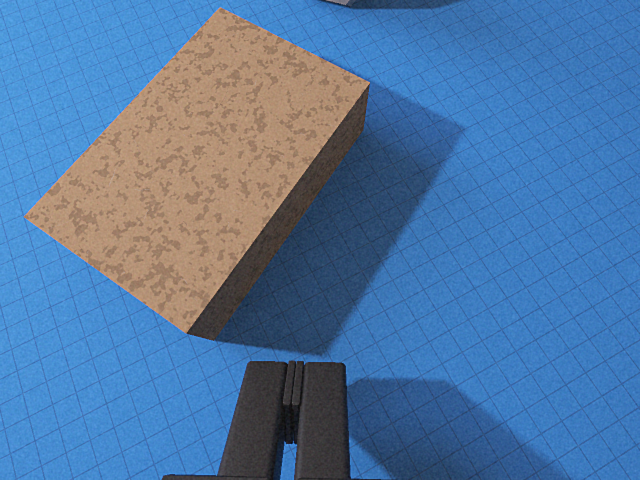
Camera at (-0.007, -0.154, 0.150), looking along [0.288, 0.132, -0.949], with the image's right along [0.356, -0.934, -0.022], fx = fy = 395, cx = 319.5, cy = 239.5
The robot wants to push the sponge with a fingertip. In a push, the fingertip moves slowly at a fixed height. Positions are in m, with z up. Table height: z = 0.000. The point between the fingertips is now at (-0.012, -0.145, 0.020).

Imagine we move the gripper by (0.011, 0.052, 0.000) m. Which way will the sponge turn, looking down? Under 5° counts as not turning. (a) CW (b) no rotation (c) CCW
a

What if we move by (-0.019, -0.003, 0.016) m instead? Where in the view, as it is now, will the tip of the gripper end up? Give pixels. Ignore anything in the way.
(273, 459)

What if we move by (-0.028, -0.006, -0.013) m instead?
(286, 472)

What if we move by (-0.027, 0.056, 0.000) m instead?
(97, 399)
